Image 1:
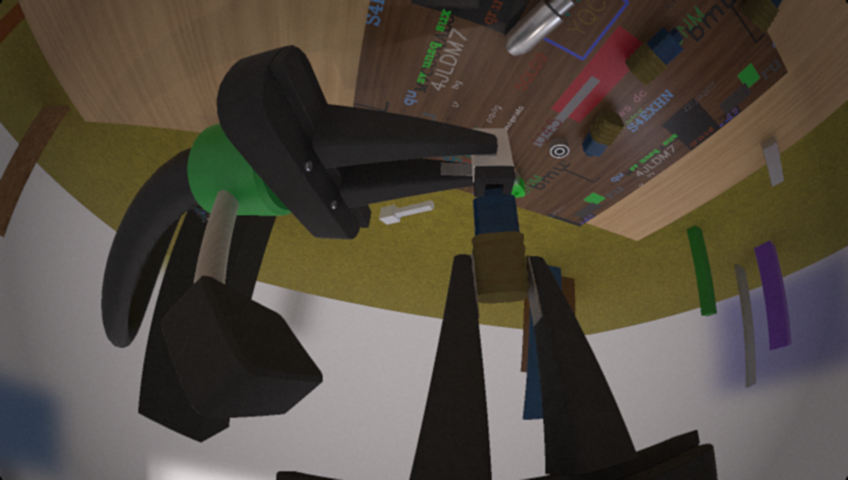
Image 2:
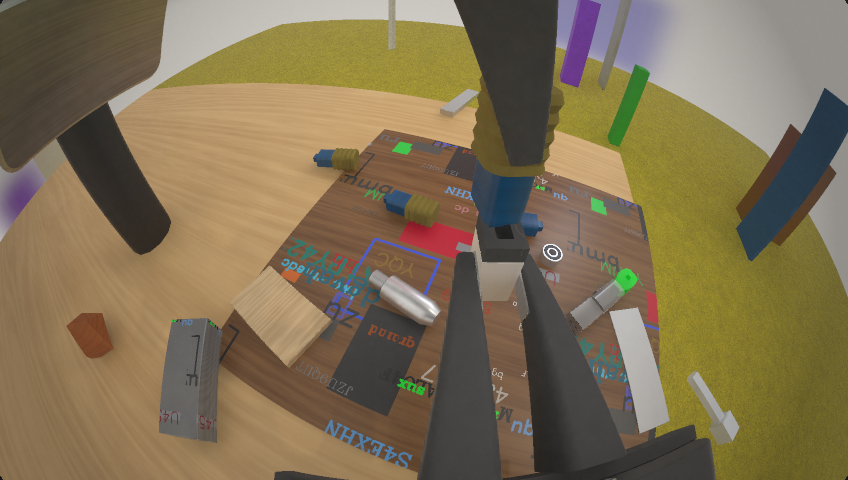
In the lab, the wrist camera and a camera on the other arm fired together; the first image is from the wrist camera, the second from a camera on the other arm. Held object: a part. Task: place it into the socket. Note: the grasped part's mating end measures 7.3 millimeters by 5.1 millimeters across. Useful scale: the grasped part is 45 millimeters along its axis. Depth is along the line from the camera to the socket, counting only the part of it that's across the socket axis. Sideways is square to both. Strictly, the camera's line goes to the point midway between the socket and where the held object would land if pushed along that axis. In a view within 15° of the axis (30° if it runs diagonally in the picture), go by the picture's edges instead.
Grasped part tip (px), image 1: (493, 192)
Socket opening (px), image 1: (494, 187)
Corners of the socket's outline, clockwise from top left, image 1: (485, 184), (504, 183), (502, 191), (484, 191)
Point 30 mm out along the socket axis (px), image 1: (500, 249)
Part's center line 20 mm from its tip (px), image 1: (497, 235)
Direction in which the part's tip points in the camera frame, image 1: [0.02, -0.91, 0.42]
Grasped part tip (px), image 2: (492, 219)
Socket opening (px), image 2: (503, 230)
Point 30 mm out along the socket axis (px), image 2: (524, 152)
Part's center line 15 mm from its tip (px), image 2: (501, 180)
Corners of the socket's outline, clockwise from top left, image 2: (492, 221), (509, 222), (514, 239), (497, 238)
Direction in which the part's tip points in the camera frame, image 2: [-0.04, 0.70, 0.71]
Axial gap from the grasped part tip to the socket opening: 6 mm
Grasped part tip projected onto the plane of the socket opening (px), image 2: (488, 232)
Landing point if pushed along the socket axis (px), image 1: (492, 180)
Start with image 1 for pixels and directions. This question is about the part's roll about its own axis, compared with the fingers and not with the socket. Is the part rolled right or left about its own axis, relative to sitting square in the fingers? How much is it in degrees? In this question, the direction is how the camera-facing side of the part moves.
Left, 16.4°
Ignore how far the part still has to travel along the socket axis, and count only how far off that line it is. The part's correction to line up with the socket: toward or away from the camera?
Away
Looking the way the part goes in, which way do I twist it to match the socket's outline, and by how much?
Clockwise, 9.3°
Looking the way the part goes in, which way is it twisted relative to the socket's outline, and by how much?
Counterclockwise, 9.3°
